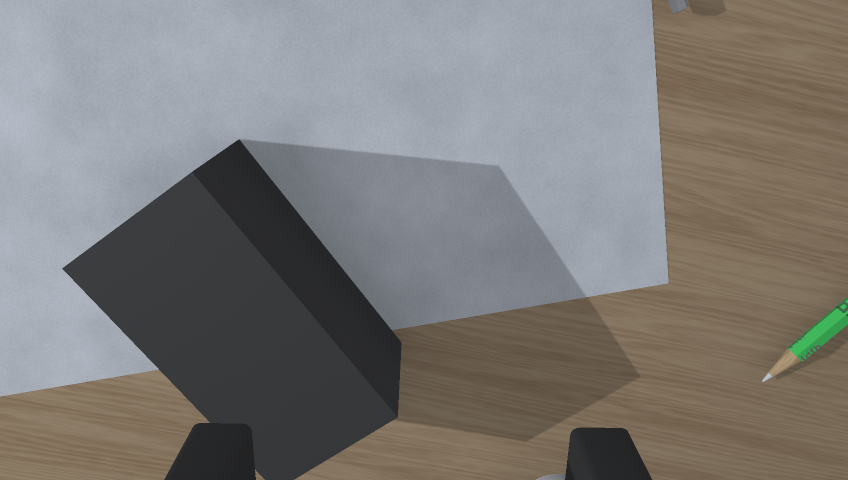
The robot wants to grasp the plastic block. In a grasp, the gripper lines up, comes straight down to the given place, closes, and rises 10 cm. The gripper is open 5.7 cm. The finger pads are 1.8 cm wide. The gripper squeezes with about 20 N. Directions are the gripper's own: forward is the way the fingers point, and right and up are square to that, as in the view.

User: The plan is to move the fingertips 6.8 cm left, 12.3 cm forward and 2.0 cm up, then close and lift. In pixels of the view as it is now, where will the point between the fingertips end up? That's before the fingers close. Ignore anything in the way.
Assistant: [224, 188]

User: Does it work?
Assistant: No.
